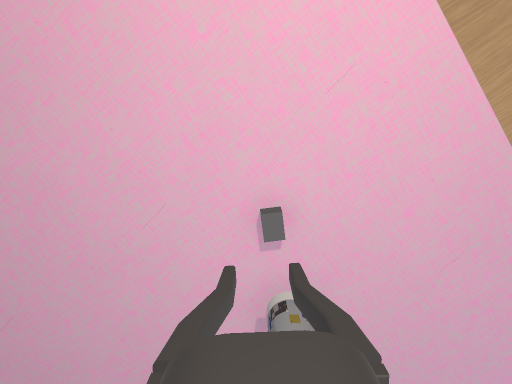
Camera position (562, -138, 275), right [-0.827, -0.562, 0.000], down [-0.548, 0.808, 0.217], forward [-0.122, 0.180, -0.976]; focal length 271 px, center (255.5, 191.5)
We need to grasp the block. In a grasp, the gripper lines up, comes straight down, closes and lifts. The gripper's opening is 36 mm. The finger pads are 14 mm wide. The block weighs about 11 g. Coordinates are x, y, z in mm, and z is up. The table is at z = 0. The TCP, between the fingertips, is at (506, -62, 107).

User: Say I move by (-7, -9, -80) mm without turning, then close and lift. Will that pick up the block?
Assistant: No.

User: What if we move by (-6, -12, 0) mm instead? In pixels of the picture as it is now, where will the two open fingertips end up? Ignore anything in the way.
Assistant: (253, 266) and (306, 264)

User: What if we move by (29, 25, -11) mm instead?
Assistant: (183, 272) and (233, 270)

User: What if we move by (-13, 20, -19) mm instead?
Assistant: (237, 290) and (284, 288)

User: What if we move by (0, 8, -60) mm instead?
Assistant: (236, 246) and (275, 245)

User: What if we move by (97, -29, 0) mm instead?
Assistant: (130, 158) and (188, 156)

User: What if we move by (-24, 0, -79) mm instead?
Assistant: (262, 245) and (298, 243)

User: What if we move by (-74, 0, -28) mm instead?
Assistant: (314, 303) and (358, 301)

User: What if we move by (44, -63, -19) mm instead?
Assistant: (235, 159) and (287, 156)
